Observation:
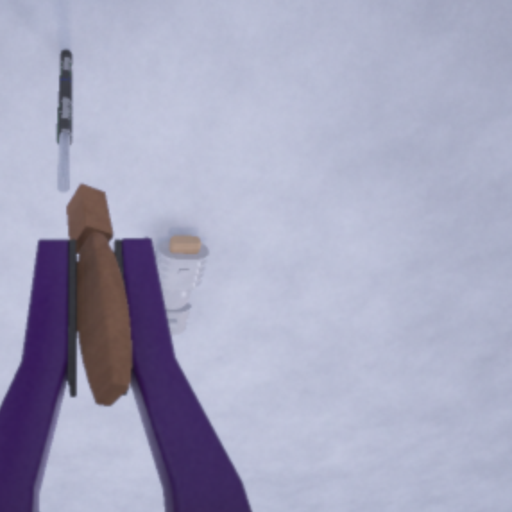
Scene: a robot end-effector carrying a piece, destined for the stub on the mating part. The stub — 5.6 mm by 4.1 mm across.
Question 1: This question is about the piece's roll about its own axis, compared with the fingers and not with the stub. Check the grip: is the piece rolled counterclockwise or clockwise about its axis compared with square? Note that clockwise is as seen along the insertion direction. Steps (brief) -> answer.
Across its leading end, its midline runs from [72, 194] to [98, 203]
Square in the fingers, that would run from [71, 200] to [99, 198]
So it's rolled about 28° clockwise
Answer: clockwise

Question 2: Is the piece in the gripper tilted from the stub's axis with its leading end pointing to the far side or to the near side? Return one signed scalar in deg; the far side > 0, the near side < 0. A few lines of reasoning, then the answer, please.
If it were straight, the piece would be seen about 34° from end-on
It's seen about 38° from end-on
Its back end leans 38 - 34 = 4° to the far side, so its leading end points to the near side
Answer: -4

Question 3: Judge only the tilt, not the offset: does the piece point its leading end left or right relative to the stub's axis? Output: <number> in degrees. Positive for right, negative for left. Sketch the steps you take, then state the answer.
Leading end at [85, 199]
50 mm back along its center line: [106, 351]
If it were straight, that would be at [92, 340]
The difference has a component of 14.0 px right
At about 5.0 px/mm, that's 14.0 / 5.0 = 2.8 mm
Its back end leans asin(2.8 / 50) = 3° that way, so its leading end points left
Answer: -3

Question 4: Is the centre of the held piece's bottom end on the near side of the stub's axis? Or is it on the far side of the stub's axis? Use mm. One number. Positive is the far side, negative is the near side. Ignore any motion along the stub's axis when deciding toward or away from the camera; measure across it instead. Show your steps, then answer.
Leading end at [85, 199], stub at [63, 185]
Gap along the axis ≈ 12.1 mm
Pushed straight on, it lands at [84, 177]
Its miss has a component of 7.3 px to the near side
Scale that way ≈ 2.75 px/mm
Offset = 7.3 / 2.75 = 2.7 mm
Answer: -2.7

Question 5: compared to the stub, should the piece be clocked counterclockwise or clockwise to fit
counterclockwise

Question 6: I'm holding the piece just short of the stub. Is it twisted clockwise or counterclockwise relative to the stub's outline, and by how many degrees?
Clockwise, 28 degrees.

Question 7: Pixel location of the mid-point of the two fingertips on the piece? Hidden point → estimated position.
[94, 250]

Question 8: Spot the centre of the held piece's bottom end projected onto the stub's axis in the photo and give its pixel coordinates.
[63, 207]
